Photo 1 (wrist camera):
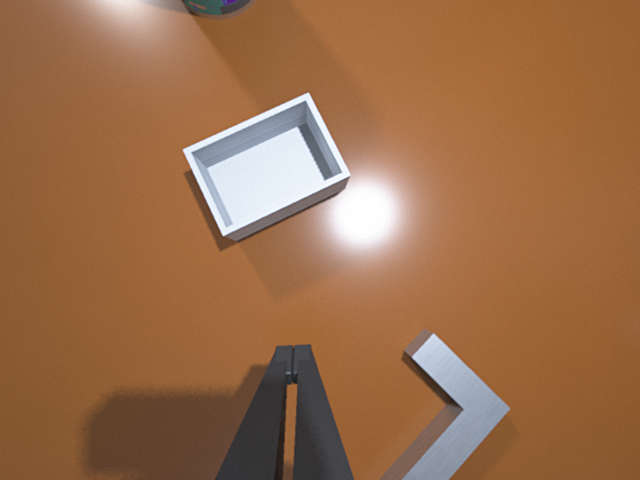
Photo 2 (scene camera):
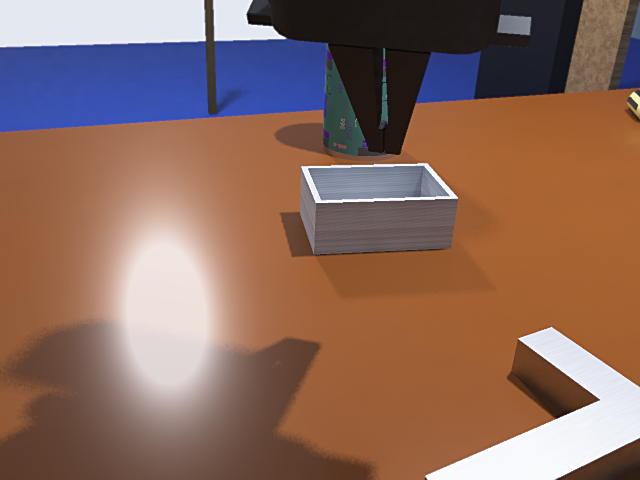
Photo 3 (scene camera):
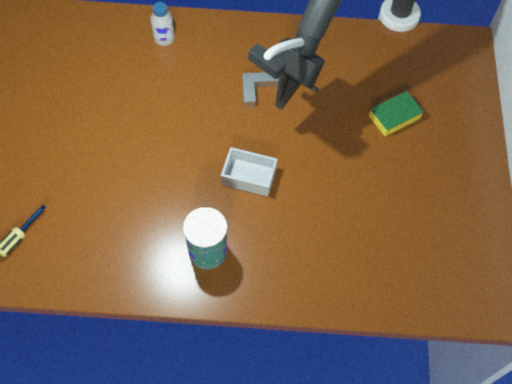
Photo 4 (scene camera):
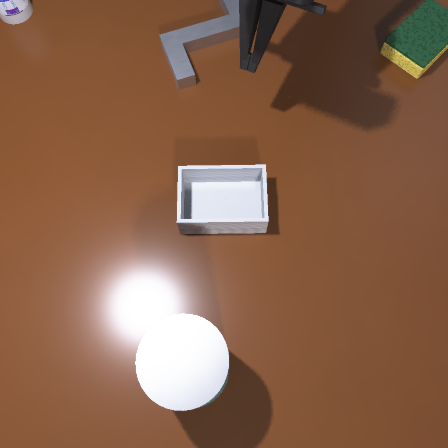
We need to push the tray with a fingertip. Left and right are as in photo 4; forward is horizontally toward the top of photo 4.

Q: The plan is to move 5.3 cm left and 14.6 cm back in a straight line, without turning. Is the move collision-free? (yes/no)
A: yes
